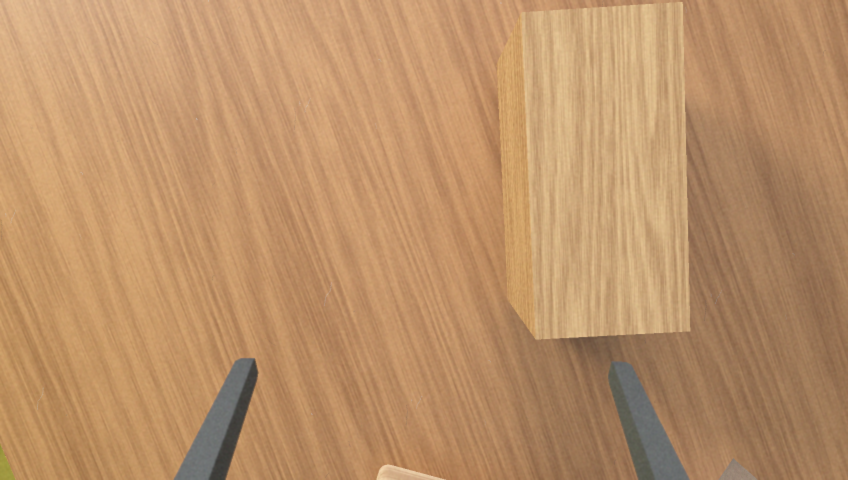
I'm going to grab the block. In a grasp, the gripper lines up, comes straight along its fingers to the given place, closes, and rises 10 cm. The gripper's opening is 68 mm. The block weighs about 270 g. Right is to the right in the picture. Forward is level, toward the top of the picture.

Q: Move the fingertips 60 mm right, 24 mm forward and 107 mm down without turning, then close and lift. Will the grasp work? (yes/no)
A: yes
